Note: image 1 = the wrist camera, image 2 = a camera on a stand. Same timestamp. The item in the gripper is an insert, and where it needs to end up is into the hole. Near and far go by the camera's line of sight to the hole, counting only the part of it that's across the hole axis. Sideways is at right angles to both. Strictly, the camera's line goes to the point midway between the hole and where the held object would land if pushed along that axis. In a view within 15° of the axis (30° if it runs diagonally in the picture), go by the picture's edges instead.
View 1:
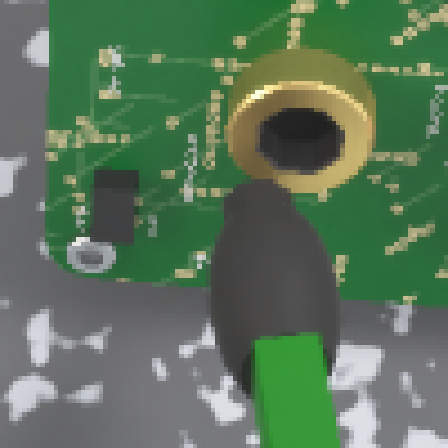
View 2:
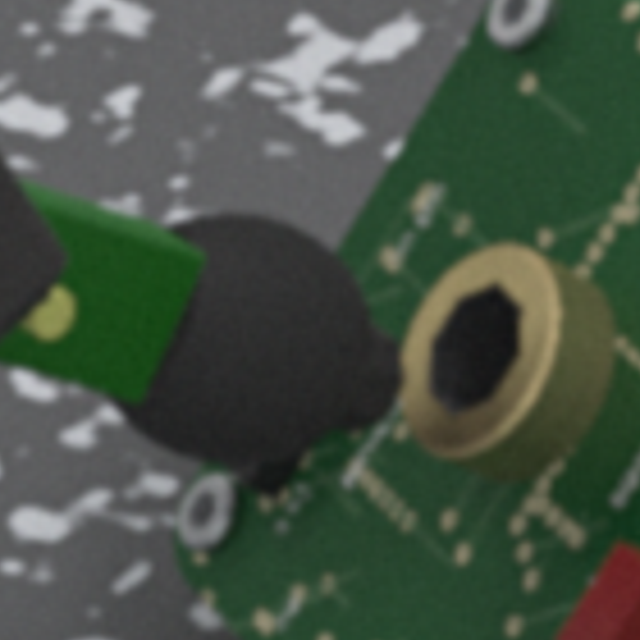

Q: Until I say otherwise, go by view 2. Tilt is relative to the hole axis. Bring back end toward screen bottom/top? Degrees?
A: Toward screen top, 5.2°
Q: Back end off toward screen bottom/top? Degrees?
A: Toward screen bottom, 5.2°
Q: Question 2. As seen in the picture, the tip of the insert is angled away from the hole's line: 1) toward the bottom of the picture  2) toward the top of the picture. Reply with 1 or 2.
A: 2
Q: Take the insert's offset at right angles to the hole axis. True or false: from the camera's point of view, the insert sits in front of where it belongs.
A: False
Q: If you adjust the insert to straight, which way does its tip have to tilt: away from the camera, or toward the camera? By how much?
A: Toward the camera, 8.6 degrees
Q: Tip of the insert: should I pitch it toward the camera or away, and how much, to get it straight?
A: Toward, 8.6°
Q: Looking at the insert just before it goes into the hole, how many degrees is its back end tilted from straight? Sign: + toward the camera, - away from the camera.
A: +8.6°
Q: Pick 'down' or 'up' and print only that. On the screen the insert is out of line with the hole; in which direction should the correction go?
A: up
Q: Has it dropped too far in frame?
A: Yes
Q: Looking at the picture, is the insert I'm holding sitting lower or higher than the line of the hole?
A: lower
